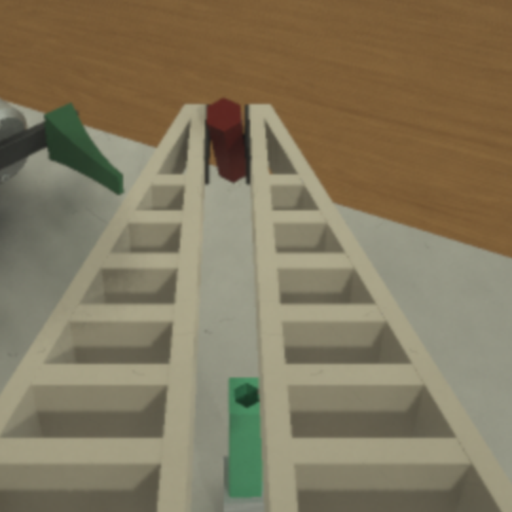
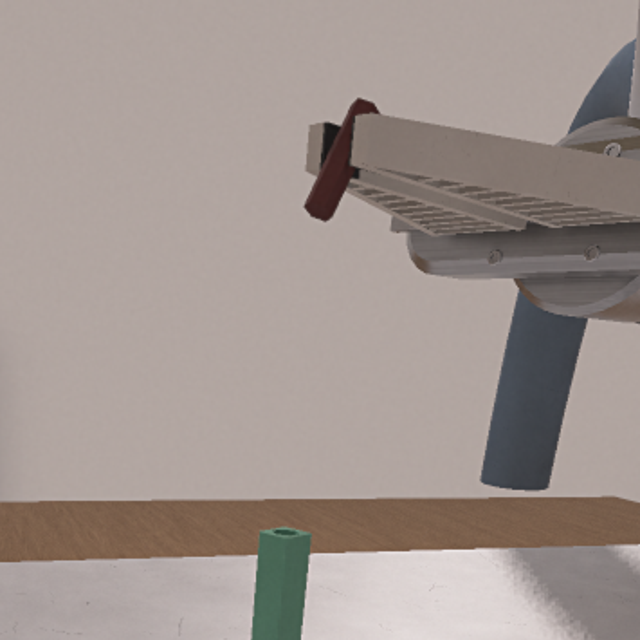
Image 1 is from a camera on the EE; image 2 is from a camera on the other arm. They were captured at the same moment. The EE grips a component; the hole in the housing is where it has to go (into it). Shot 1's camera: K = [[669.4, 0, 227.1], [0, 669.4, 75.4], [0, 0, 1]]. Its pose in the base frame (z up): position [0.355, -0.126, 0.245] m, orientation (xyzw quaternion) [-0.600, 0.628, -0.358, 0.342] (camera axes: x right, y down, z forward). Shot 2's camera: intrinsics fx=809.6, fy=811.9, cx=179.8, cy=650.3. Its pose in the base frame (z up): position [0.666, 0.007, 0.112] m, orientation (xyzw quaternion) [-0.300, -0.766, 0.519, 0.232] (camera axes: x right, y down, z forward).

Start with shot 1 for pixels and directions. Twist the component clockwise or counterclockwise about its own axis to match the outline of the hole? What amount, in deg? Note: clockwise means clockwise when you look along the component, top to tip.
Counterclockwise, 0.8 degrees
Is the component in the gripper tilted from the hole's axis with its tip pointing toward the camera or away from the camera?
Away
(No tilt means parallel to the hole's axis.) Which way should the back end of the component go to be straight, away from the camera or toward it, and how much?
Away from the camera, 27.3 degrees.
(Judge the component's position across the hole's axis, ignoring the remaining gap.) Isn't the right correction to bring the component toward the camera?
Yes
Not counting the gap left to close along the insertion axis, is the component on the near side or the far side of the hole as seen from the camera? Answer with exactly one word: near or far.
far
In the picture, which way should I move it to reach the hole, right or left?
right
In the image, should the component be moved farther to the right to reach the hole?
Yes
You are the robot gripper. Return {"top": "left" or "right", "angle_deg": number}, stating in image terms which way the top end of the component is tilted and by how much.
{"top": "left", "angle_deg": 3.9}
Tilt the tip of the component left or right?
Left
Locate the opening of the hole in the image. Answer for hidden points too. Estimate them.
(246, 395)
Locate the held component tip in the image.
(233, 167)
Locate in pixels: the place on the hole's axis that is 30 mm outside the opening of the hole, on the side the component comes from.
(248, 327)
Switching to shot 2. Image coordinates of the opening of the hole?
(285, 532)
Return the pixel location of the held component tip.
(317, 211)
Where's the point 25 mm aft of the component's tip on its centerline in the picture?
(362, 116)
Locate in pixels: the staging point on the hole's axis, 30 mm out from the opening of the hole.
(295, 426)
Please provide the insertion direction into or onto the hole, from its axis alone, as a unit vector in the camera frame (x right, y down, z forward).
[-0.04, 0.93, 0.35]
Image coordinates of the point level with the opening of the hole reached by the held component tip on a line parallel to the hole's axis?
(288, 536)
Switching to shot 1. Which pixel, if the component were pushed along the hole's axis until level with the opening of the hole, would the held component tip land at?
(232, 383)
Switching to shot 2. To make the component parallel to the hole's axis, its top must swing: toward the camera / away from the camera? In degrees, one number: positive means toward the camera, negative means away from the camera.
18.5
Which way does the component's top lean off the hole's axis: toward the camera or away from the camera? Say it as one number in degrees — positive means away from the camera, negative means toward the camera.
18.5
